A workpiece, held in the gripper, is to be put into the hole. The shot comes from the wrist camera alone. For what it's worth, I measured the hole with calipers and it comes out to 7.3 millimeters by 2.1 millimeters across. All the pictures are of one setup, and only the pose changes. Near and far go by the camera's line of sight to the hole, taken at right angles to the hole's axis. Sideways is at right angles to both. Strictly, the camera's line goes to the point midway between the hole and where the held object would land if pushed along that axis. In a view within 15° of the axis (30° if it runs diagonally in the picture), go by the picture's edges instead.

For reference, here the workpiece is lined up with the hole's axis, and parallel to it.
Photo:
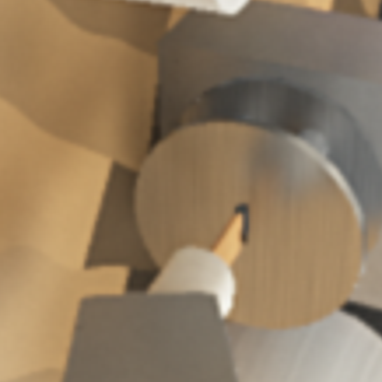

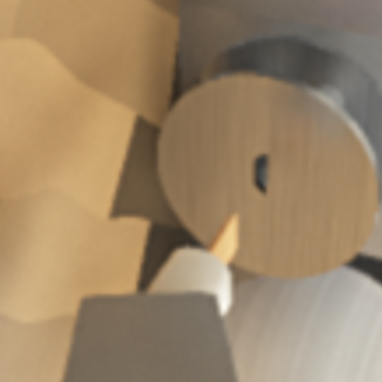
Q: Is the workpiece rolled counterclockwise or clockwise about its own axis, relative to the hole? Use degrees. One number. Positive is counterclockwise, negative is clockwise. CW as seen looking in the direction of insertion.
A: 0.3
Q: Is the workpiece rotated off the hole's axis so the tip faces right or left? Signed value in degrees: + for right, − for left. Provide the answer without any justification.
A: -0.6
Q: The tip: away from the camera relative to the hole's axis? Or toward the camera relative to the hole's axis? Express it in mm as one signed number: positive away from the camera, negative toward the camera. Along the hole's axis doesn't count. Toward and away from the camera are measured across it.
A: 2.0
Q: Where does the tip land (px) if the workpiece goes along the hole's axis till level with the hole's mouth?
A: [260, 186]
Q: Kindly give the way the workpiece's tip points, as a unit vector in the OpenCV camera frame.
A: [0.46, -0.64, 0.62]
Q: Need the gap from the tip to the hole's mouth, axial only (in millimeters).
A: 11.9 mm

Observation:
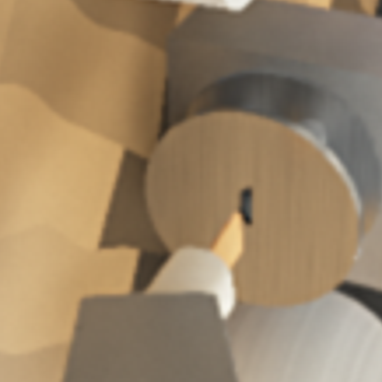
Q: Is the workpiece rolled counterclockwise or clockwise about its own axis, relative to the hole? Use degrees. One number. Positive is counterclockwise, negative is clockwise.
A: 6.3
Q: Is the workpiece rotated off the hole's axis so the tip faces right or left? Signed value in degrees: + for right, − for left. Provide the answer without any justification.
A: 0.0
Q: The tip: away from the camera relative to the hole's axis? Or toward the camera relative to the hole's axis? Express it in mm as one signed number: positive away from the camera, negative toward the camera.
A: -5.1
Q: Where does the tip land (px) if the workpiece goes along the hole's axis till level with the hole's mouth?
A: [264, 187]
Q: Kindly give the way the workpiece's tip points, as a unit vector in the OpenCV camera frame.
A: [0.48, -0.64, 0.60]
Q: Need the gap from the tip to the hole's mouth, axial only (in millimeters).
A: 11.5 mm

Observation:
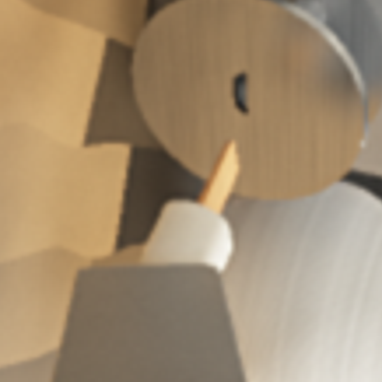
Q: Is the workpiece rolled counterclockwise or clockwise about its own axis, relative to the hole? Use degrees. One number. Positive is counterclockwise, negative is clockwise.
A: 0.0
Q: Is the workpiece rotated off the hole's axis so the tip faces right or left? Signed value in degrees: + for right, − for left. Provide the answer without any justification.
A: -6.4
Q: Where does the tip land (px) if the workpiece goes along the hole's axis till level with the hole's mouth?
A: [260, 106]
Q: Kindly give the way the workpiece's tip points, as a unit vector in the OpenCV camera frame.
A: [0.41, -0.84, 0.35]
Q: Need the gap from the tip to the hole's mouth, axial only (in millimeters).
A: 11.6 mm

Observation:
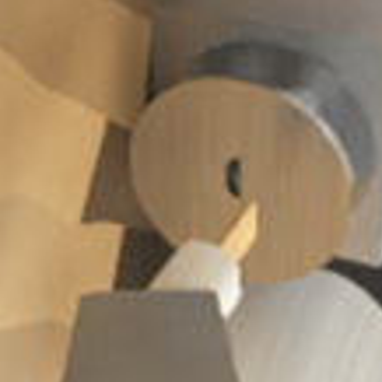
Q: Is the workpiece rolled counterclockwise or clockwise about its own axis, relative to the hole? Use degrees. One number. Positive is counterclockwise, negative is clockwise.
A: 0.0
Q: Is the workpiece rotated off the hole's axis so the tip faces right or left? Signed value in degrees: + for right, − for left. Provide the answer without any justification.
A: 2.6
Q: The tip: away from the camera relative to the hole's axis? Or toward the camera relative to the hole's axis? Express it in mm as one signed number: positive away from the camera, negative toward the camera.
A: -2.7
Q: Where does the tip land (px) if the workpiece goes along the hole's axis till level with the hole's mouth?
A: [271, 186]
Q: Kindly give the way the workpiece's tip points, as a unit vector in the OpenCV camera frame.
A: [0.54, -0.67, 0.52]
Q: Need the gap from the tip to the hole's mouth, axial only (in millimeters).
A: 8.6 mm

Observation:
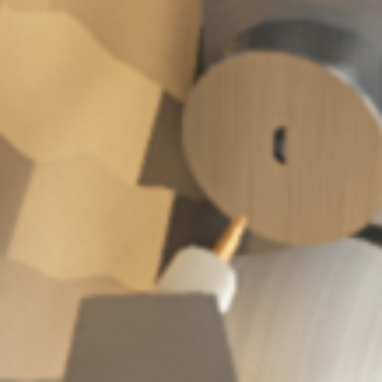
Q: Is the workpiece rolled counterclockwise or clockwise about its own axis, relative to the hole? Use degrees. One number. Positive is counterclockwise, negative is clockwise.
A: -15.1
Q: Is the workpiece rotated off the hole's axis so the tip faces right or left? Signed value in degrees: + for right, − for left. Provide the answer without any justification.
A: -0.3
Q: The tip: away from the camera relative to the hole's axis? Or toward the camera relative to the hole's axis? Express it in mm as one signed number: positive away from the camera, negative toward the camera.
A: -0.9
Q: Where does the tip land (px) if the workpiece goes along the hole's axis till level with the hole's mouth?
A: [292, 148]
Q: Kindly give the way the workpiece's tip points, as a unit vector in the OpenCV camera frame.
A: [0.48, -0.64, 0.60]
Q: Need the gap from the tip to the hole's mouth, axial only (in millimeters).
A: 23.8 mm

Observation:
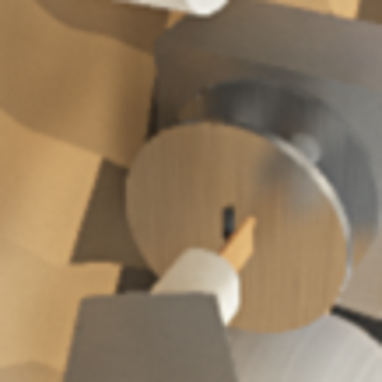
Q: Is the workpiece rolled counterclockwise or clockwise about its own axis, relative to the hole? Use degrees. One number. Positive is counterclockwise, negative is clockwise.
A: 0.0
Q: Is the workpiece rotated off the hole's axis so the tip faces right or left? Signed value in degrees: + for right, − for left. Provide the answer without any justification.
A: 0.0
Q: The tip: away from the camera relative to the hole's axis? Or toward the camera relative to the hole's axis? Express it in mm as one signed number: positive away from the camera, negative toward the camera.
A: -1.5
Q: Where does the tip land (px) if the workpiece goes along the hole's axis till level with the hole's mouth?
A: [249, 231]
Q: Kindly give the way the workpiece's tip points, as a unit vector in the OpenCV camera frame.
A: [0.54, -0.62, 0.57]
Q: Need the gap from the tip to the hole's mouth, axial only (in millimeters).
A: 0.1 mm

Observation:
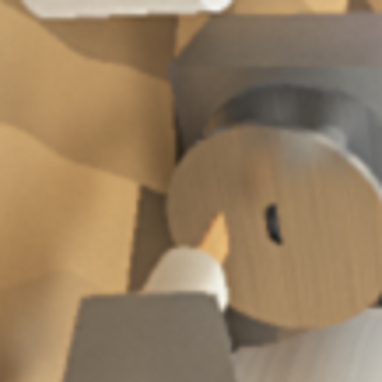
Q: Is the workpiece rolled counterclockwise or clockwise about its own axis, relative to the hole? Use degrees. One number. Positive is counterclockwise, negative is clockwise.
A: 0.0
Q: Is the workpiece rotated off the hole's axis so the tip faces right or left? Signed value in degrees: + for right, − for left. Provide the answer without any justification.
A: -2.6
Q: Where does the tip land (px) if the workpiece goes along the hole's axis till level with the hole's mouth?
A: [234, 207]
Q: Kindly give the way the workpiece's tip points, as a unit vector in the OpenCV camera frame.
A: [0.40, -0.65, 0.64]
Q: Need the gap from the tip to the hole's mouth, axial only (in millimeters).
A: 5.5 mm
